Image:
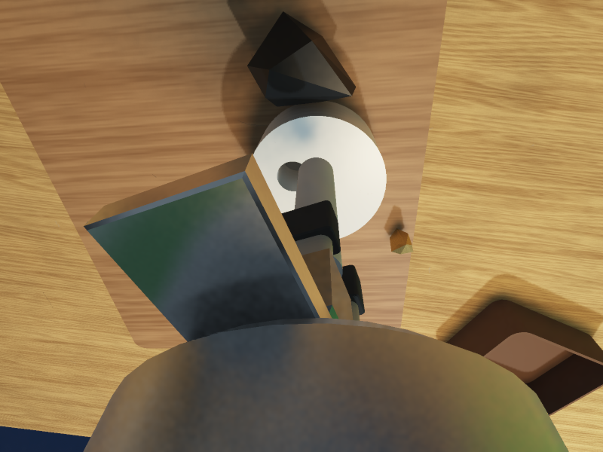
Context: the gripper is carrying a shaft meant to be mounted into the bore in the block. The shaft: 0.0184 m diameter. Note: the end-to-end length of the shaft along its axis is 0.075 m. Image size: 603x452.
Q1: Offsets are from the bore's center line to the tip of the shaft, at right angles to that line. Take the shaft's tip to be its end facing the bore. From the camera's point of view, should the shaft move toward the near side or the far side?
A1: Toward the far side.
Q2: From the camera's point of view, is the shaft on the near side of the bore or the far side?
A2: The near side.
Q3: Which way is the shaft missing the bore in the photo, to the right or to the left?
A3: It's missing it to the right.
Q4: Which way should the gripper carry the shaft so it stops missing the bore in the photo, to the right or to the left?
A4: It should carry it to the left.
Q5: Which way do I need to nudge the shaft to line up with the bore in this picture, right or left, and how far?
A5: Left, 12.8 mm
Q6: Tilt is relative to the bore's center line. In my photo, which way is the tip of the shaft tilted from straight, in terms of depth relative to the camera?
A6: Toward the camera
